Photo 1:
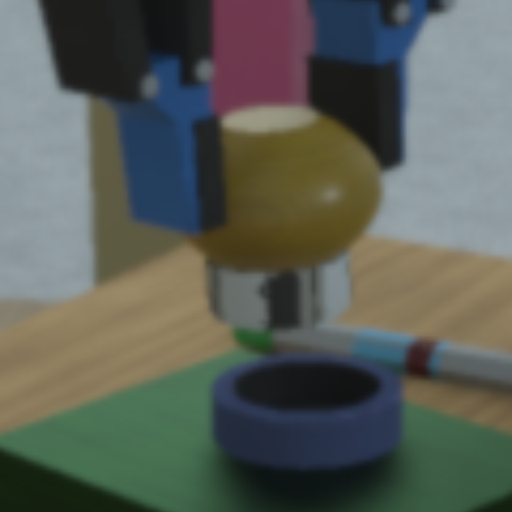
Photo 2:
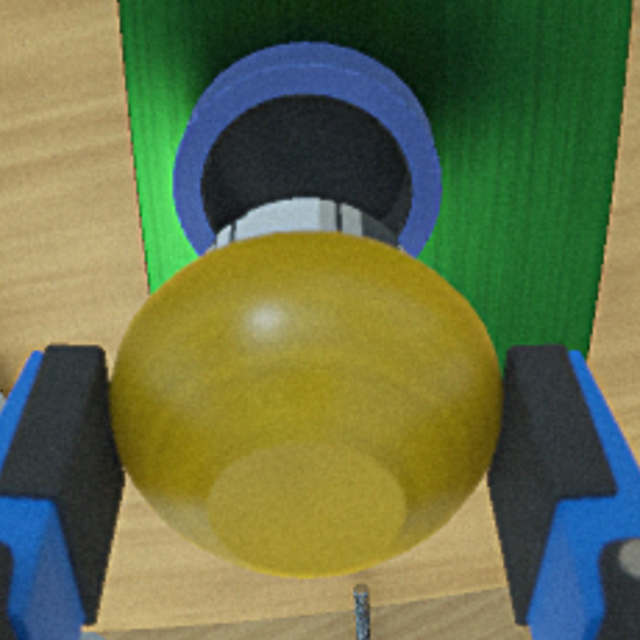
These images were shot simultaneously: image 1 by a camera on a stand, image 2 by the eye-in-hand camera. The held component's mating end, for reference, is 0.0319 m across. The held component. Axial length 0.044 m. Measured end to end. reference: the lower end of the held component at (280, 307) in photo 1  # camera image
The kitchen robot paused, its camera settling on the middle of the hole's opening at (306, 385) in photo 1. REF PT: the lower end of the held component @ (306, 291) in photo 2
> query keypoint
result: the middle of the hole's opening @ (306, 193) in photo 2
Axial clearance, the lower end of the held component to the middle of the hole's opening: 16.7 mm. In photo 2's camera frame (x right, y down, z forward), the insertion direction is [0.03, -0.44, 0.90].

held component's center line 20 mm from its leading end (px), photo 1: (275, 222)
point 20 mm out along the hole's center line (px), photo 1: (305, 300)
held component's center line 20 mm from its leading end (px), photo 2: (306, 377)
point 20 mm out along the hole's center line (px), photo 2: (302, 257)
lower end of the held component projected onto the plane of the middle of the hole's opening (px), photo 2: (309, 236)
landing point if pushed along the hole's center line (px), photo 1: (281, 377)
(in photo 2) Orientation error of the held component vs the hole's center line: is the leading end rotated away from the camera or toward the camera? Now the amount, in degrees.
1 degree toward
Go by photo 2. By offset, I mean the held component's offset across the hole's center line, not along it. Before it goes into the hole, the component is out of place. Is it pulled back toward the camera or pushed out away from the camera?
Pushed out
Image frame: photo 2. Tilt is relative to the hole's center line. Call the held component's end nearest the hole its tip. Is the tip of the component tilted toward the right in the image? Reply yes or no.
no
